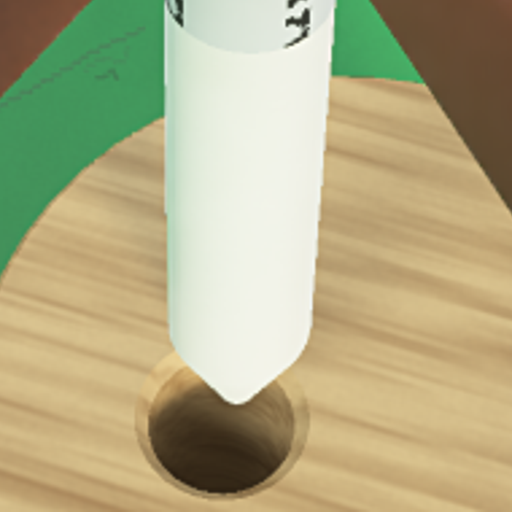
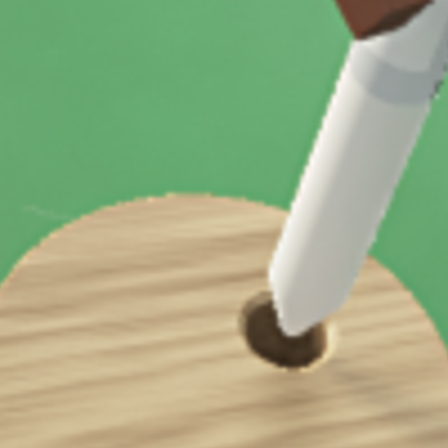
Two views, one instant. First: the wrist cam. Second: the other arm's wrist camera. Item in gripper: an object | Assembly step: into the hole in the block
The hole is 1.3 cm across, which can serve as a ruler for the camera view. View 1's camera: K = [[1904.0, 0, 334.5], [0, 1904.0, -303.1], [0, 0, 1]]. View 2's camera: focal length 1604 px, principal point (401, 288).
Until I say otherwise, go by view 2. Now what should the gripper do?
Swing the object's tail end 2° toward the camera, pivoting on its tip. Move the object 1.7 mm away from the camera. Then push it straight in.
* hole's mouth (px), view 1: (222, 416)
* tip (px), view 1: (237, 387)
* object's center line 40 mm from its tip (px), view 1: (246, 98)
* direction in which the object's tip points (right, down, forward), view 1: [-0.05, 0.77, 0.64]
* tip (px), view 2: (291, 328)
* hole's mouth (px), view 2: (288, 329)
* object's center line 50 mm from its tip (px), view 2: (388, 85)
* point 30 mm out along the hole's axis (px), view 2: (337, 199)
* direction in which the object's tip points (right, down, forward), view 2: [-0.29, 0.63, 0.72]
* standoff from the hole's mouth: 2.5 mm
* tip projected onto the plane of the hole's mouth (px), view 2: (287, 338)
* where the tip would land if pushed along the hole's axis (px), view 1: (235, 403)
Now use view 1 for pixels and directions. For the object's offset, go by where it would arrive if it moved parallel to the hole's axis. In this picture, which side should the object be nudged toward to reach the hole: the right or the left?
It should be nudged toward the left.
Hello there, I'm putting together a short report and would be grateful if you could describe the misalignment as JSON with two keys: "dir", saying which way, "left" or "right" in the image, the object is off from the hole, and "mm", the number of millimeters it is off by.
{"dir": "right", "mm": 1.0}
